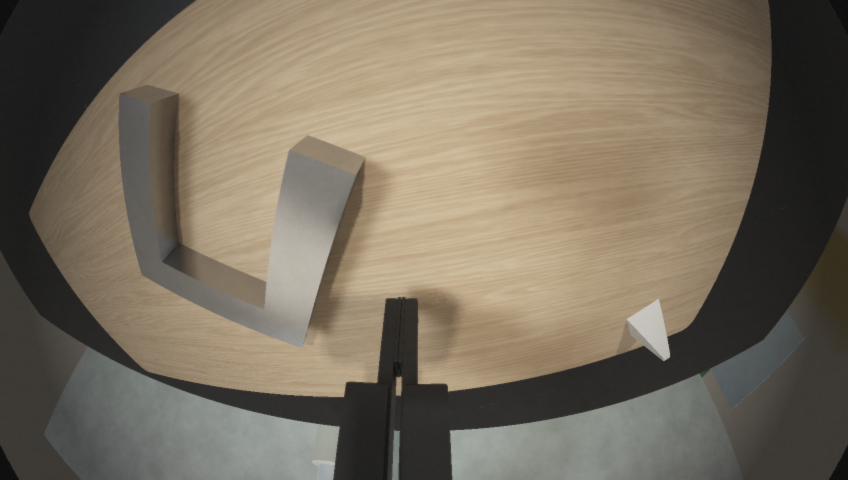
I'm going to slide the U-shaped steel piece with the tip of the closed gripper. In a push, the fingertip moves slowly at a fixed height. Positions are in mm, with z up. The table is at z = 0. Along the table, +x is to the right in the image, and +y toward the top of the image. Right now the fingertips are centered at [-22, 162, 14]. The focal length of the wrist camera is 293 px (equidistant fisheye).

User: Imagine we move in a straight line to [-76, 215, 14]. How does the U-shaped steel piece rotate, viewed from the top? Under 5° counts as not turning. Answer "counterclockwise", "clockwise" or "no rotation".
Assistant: counterclockwise

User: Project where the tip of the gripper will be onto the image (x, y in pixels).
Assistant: [263, 211]

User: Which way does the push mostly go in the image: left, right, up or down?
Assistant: left

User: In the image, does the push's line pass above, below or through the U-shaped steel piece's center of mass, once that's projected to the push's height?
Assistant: Above it

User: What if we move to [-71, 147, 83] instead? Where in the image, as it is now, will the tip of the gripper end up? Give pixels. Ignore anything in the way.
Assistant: [278, 446]

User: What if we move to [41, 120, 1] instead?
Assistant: [507, 333]
